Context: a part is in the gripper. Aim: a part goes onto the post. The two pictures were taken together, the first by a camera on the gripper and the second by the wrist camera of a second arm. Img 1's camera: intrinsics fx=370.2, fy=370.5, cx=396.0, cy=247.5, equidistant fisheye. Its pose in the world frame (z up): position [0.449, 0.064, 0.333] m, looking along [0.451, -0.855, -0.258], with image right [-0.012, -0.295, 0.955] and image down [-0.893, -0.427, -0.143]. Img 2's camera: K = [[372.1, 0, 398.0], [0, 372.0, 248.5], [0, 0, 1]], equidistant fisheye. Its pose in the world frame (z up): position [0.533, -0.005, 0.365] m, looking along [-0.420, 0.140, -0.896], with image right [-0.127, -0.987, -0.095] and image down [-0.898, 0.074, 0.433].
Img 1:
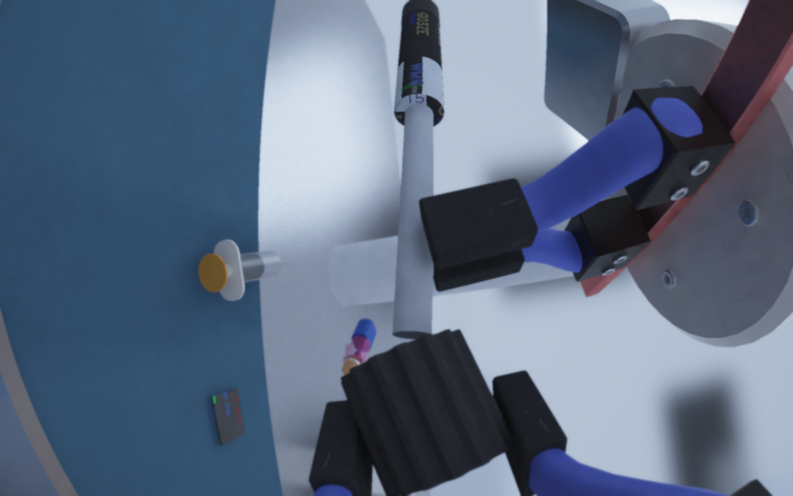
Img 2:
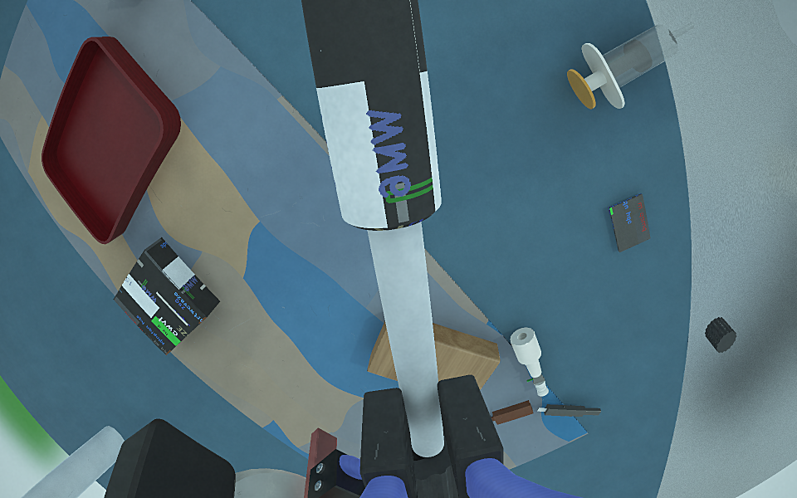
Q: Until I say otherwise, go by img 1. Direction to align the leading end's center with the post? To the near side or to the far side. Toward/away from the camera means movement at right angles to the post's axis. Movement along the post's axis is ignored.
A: Far side
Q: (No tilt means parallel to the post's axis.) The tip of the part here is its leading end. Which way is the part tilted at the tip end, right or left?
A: Left
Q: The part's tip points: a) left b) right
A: a
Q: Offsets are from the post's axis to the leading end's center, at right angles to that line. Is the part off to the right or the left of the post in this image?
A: The left
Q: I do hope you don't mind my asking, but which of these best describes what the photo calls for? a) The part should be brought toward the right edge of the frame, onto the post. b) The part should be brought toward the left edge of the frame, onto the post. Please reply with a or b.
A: a
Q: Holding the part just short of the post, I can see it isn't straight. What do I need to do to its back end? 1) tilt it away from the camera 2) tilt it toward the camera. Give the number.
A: 1
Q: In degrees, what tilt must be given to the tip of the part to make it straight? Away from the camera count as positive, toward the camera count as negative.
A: -4°
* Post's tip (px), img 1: (412, 335)
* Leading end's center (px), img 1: (402, 359)
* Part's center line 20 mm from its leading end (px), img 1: (450, 468)
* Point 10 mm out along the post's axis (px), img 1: (409, 391)
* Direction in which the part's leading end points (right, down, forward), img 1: [-0.38, -0.81, 0.46]
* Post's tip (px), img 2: (427, 443)
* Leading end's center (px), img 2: (416, 451)
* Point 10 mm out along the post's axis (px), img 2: (431, 464)
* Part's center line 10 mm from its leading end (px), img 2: (421, 483)
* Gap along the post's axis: 4.8 mm
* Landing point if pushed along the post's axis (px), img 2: (413, 441)
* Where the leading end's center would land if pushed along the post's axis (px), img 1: (403, 331)
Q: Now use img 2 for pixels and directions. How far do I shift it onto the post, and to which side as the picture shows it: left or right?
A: 2.9 mm to the right
